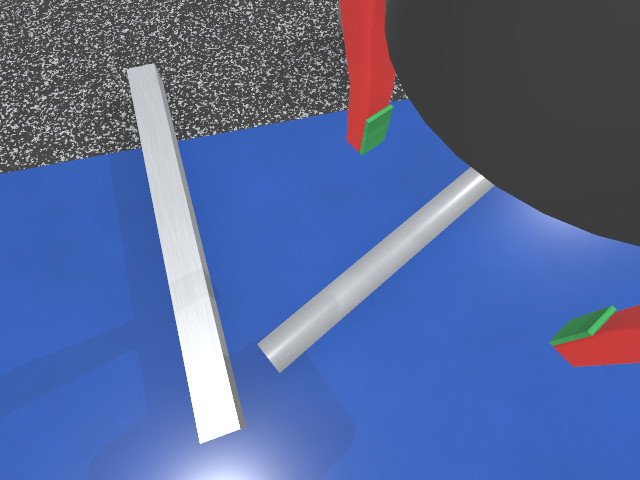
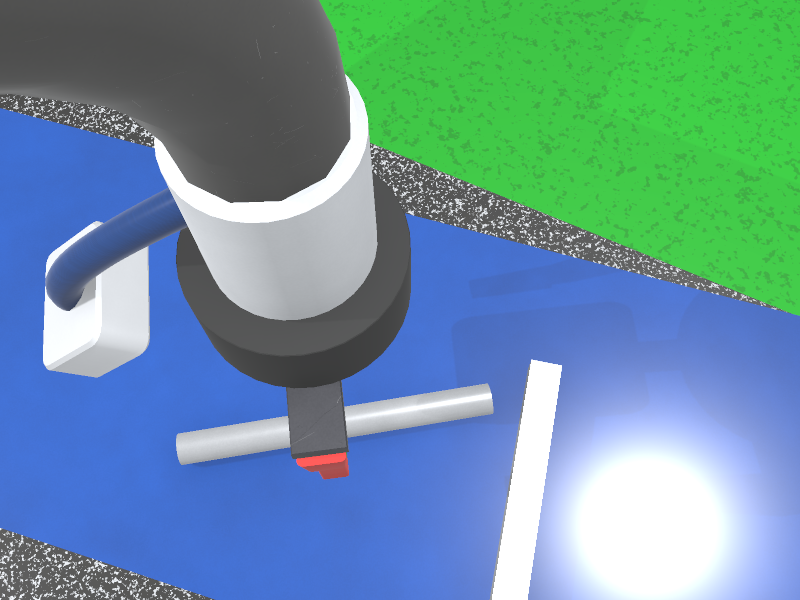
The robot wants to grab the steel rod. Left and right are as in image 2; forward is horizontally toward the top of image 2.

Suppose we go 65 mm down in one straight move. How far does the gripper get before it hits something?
About 59 mm
